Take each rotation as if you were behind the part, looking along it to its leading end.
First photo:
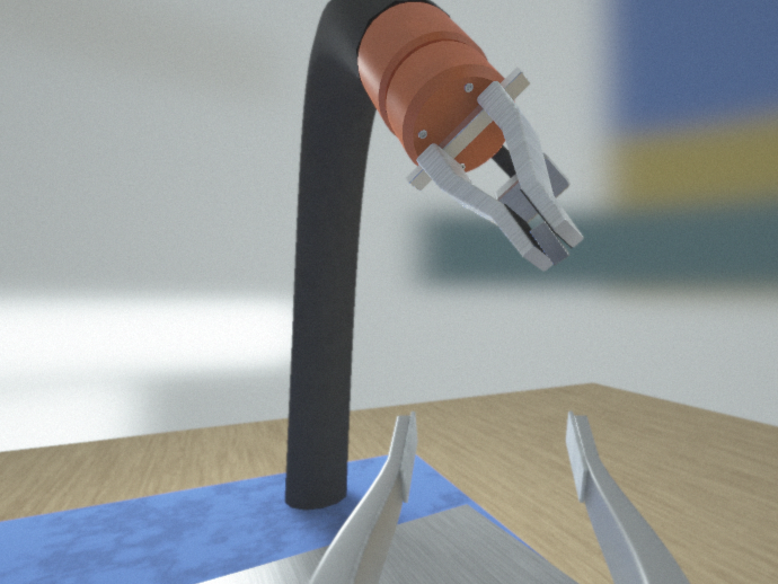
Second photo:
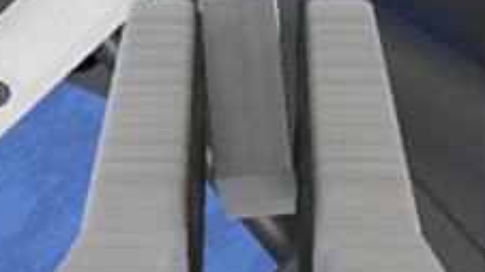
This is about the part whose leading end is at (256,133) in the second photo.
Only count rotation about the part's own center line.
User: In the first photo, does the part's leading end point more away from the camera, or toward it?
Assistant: toward
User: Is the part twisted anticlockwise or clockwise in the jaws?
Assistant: anticlockwise
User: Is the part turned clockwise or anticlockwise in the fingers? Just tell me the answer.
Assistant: anticlockwise
